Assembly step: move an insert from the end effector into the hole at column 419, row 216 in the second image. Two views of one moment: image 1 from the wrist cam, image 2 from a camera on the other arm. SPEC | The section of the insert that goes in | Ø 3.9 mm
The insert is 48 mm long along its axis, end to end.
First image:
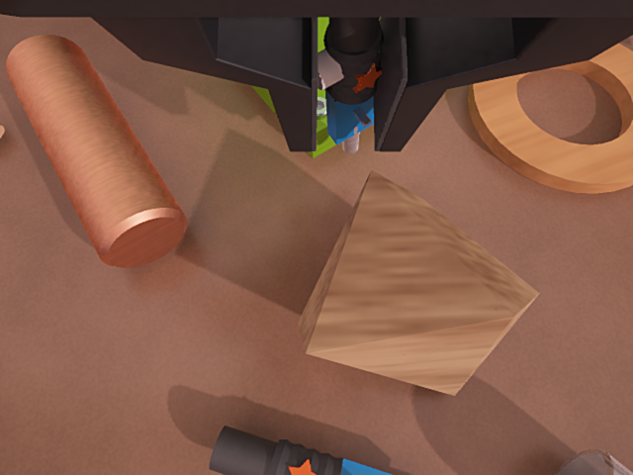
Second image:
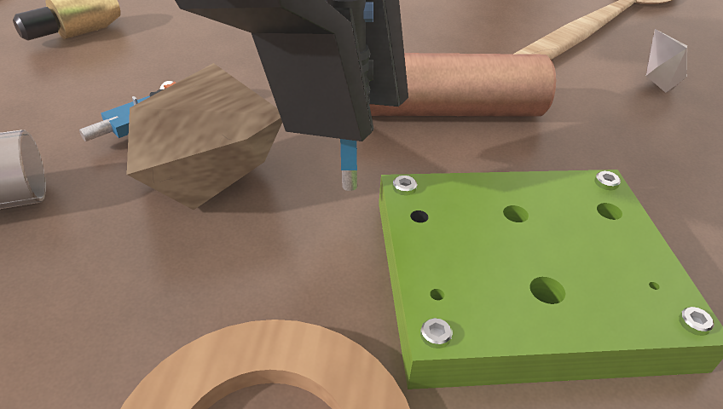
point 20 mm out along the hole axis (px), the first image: (354, 20)

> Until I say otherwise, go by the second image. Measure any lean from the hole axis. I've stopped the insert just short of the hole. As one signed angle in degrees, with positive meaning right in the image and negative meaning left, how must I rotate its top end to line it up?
3°
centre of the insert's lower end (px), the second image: (349, 186)

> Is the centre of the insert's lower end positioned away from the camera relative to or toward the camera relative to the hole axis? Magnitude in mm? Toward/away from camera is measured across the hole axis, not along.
away, 8 mm

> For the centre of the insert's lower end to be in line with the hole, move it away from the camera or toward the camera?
toward

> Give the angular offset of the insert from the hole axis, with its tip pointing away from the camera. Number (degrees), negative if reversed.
-6
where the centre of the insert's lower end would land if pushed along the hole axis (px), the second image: (349, 187)
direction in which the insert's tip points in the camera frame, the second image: [0.00, 0.81, 0.58]
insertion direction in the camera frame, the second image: [-0.04, 0.74, 0.67]
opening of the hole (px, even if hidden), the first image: (347, 86)
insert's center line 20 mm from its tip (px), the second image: (348, 116)
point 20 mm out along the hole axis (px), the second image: (429, 150)
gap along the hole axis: 0 mm
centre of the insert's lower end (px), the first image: (350, 147)
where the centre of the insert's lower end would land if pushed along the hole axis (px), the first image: (350, 148)
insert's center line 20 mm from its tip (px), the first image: (351, 95)

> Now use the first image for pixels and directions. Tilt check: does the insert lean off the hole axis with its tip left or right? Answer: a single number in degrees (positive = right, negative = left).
3

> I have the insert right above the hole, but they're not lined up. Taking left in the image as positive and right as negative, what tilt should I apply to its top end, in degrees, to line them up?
-3°

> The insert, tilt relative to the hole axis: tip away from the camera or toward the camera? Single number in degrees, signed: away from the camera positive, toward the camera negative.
6

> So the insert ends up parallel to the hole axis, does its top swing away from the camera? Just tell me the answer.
yes
